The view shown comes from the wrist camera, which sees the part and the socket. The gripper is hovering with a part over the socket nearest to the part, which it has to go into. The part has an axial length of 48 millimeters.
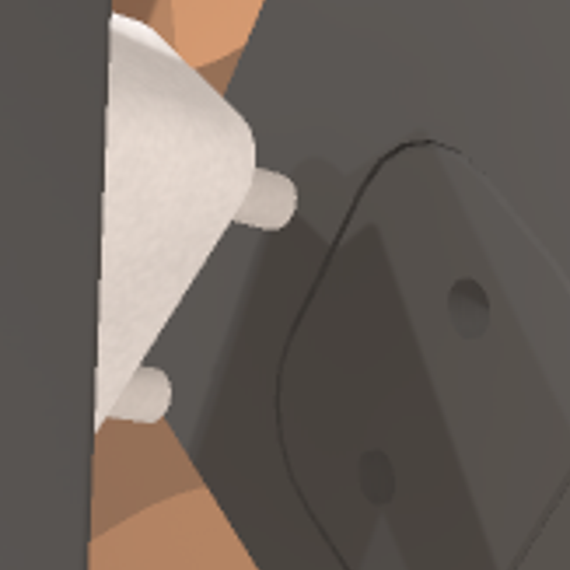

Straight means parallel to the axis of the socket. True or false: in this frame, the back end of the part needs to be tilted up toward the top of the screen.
False
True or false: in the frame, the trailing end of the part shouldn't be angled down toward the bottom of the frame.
False
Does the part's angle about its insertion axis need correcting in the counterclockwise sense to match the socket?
No.
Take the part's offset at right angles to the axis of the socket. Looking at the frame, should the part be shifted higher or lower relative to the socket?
Lower
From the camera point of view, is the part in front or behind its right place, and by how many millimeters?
Behind, 8.2 mm
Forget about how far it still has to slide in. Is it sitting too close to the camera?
No
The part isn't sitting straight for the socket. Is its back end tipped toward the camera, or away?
Toward
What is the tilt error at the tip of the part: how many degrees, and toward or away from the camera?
15° away from the camera
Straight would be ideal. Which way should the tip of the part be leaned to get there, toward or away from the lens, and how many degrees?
Toward the lens, 15°
